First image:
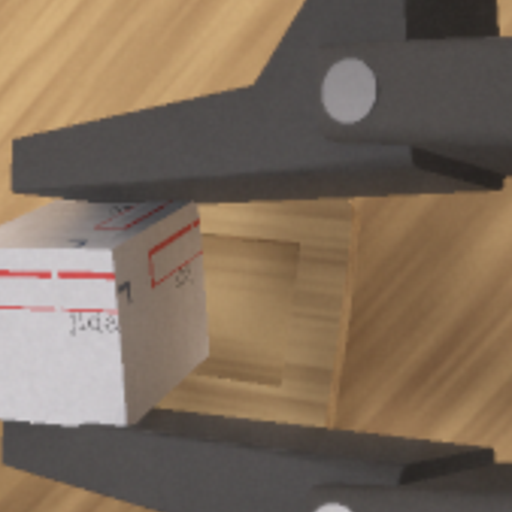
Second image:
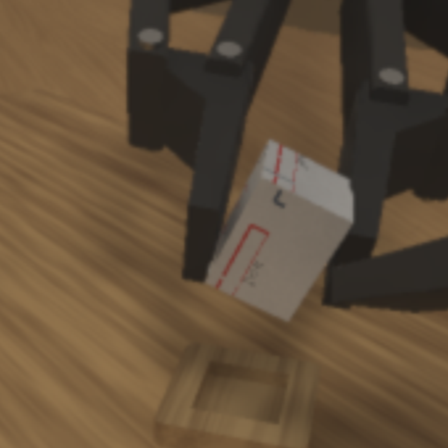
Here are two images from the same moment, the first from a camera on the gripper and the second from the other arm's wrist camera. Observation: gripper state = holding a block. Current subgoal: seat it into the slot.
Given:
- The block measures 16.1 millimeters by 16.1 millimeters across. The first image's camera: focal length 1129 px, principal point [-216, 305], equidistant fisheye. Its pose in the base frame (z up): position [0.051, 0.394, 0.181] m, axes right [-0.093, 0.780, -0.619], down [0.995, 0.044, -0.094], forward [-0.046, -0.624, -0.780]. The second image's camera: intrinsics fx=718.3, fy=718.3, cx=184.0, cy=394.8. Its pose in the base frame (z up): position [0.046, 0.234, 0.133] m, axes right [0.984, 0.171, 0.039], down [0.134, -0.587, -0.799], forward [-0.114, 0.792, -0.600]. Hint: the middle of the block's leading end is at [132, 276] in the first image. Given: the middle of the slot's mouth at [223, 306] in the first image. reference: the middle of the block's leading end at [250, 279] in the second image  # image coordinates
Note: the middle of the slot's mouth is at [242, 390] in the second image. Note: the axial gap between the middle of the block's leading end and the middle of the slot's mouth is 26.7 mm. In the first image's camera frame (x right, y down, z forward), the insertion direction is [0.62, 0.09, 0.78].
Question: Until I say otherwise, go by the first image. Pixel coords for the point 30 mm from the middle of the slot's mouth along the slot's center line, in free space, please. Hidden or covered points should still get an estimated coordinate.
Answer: [140, 277]
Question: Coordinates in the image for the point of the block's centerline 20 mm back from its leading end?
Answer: [43, 334]
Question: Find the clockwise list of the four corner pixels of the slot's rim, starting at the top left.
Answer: [167, 229], [300, 242], [280, 387], [148, 367]
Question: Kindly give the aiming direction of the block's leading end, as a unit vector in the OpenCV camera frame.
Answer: [0.64, -0.28, 0.71]
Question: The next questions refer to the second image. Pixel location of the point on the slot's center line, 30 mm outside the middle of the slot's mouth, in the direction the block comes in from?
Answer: [256, 257]
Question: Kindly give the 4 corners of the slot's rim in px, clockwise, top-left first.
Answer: [209, 360], [290, 374], [278, 424], [190, 408]
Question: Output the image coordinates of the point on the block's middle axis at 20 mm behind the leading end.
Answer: [306, 185]
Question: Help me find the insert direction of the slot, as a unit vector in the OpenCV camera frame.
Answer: [-0.04, 0.80, 0.60]
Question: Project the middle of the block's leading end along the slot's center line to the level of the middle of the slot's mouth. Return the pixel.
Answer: [238, 396]
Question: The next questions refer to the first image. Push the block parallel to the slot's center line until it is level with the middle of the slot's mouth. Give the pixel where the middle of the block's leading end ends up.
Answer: [206, 301]
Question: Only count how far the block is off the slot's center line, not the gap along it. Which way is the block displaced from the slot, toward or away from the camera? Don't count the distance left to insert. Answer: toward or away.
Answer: away
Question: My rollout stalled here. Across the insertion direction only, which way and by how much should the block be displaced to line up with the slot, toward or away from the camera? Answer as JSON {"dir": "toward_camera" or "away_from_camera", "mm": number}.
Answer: {"dir": "toward_camera", "mm": 2}
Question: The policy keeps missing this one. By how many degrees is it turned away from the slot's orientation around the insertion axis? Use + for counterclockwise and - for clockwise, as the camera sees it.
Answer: 5°
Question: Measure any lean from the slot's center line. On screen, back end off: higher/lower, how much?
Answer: Lower, 22°
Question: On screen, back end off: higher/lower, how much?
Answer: Lower, 22°
